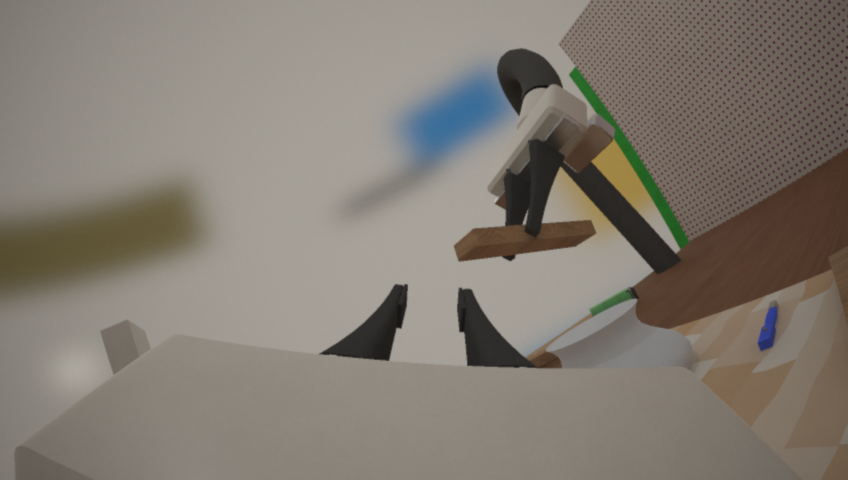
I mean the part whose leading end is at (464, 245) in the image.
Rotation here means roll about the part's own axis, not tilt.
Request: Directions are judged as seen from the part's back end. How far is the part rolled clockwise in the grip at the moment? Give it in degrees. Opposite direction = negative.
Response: -8

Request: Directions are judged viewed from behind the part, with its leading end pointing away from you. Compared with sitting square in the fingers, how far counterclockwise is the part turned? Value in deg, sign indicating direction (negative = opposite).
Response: 8

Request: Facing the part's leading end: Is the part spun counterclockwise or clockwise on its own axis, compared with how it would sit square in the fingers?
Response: Clockwise

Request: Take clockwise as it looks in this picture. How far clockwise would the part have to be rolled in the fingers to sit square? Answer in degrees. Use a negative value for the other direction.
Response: -8
